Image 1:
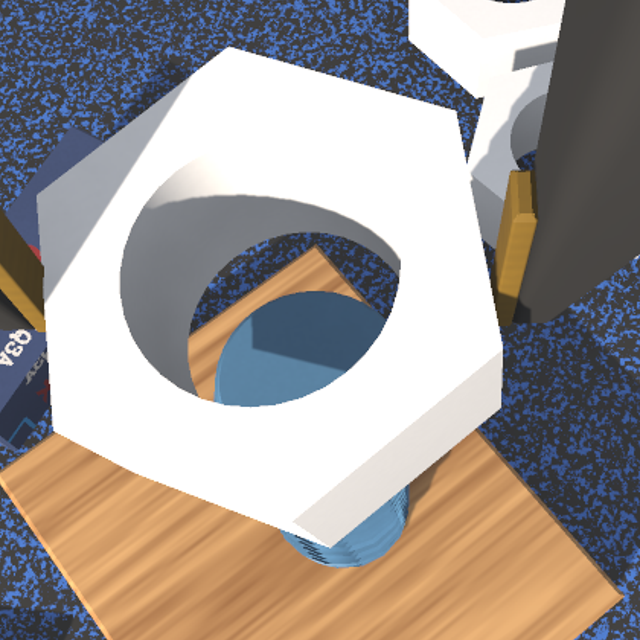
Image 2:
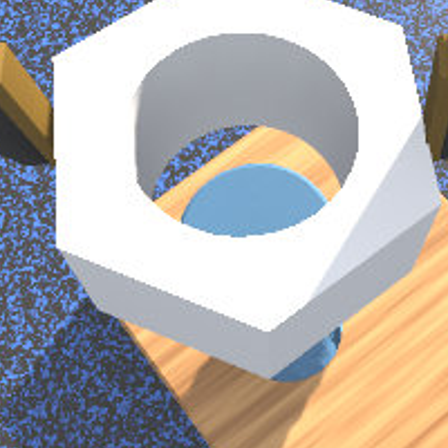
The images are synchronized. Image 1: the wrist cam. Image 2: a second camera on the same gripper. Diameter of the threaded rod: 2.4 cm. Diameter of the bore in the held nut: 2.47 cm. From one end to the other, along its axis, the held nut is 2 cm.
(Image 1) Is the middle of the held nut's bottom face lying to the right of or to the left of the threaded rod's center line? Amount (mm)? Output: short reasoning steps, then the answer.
Bottom at (301, 340), threaded rod at (312, 378)
Gap along the axis ≈ 11.5 mm
Pushed straight on, it lands at (310, 378)
Its miss has a component of 1.3 px to the left
Scale that way ≈ 8.58 px/mm
Offset = 1.3 / 8.58 = 0.2 mm
Answer: Left, 0.2 mm
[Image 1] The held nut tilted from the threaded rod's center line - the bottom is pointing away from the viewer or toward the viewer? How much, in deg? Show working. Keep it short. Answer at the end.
Bottom at (301, 340)
20 mm back along its center line: (259, 269)
If it were straight, that would be at (279, 252)
The difference has a component of 11.6 px toward the viewer
At about 10.31 px/mm, that's 11.6 / 10.31 = 1.1 mm
Its upper end leans asin(1.1 / 20) = 3° that way, so its bottom points away from the viewer
Answer: Away, 3 degrees
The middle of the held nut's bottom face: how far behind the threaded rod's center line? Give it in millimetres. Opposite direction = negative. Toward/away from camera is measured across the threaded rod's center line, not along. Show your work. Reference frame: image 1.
Image 1: bottom at (301, 340), threaded rod at (312, 378)
Image 2: bottom at (248, 209), threaded rod at (256, 236)
Let g be the gap along the axis, d the offset away from image 1's camera, and s the offset to the right in image 1
s ≈ -0.2 mm
In image 1 it looks 4.1 mm out along the axis: 0.36 g + 0.93 d = 4.1
In image 2 it looks 3.7 mm out along the axis: 0.33 g - 0.94 d + 0.09 s = 3.7
Solving: g = 11.3 mm, d = 0.0 mm
Answer: 0.0
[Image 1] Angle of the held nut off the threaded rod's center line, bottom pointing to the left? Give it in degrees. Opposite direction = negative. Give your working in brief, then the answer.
Bottom at (301, 340)
20 mm back along its center line: (259, 269)
If it were straight, that would be at (279, 252)
The difference has a component of 23.9 px to the left
At about 11.55 px/mm, that's 23.9 / 11.55 = 2.1 mm
Its upper end leans asin(2.1 / 20) = 6° that way, so its bottom points to the right
Answer: -6
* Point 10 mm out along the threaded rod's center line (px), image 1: (304, 345)
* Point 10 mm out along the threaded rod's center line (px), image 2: (248, 213)
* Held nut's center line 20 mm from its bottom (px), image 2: (242, 130)
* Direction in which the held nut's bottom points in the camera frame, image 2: [-0.06, 0.40, 0.92]
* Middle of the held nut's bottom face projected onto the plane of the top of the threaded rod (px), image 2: (257, 237)
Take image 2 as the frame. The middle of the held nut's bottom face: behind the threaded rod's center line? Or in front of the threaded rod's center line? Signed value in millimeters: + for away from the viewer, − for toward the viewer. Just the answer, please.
-0.1
